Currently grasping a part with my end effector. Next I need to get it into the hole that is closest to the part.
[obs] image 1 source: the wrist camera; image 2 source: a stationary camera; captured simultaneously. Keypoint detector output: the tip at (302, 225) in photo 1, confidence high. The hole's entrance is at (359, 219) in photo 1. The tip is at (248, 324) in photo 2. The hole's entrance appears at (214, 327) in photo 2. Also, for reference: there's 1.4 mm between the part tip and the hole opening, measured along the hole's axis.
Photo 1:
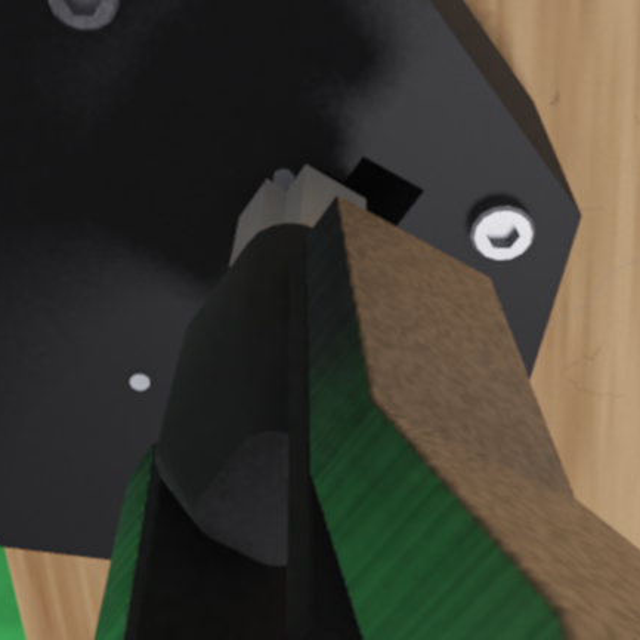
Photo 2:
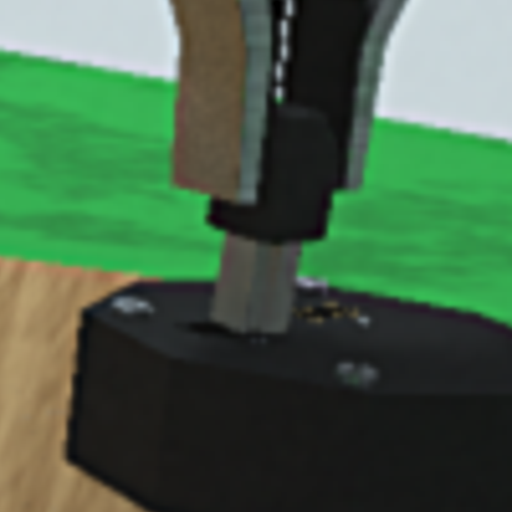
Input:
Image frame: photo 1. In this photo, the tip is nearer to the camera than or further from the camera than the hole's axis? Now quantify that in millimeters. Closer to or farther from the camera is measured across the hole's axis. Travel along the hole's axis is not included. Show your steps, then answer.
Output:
Photo 1: tip at (302, 225), hole at (359, 219)
Photo 2: tip at (248, 324), hole at (214, 327)
Let g be the gap along the axis, d the offset away from photo 1's camera, and s the offset to the right in photo 1
s ≈ -5.4 mm
In photo 1 it looks 0.1 mm out along the axis: 0.53 g + 0.85 d + 0.04 s = 0.1
In photo 2 it looks 1.2 mm out along the axis: 0.98 g + 0.21 d + 0.01 s = 1.2
Solving: g = 1.4 mm, d = -0.5 mm
Answer: nearer, 0.5 mm

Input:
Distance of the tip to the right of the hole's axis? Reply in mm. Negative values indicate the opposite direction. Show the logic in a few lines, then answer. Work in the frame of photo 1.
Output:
Tip at (302, 225), hole at (359, 219)
Gap along the axis ≈ 1.4 mm
Pushed straight in, it lands at (302, 217)
Its miss has a component of 56.2 px to the left
Scale that way ≈ 10.45 px/mm
Offset = 56.2 / 10.45 = 5.4 mm
Answer: -5.4

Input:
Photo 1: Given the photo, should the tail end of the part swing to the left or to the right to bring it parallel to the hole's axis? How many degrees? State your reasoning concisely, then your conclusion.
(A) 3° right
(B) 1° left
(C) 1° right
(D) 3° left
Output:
Tip at (302, 225)
30 mm back along its center line: (280, 450)
If it were straight, that would be at (303, 454)
The difference has a component of 22.5 px to the left
At about 14.16 px/mm, that's 22.5 / 14.16 = 1.6 mm
Its tail end leans asin(1.6 / 30) = 3° that way, so its tip points to the right
Answer: A

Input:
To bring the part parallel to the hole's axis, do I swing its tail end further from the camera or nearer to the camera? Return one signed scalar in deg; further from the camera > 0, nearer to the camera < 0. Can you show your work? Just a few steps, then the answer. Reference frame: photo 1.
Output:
If it were straight, the part would be seen about 32° from end-on
It's seen about 32° from end-on
Its tail end leans 32 - 32 = 0°
Answer: 0

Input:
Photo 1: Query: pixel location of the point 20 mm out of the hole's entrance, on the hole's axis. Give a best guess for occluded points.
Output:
(370, 353)

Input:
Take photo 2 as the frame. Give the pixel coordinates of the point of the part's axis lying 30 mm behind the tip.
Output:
(281, 138)

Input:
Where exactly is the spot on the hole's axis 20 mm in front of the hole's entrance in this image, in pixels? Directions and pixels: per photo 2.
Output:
(228, 203)

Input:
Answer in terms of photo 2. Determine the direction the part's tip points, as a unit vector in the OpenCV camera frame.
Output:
[-0.15, 0.97, 0.20]

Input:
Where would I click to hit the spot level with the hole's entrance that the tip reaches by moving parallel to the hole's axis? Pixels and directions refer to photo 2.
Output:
(247, 332)
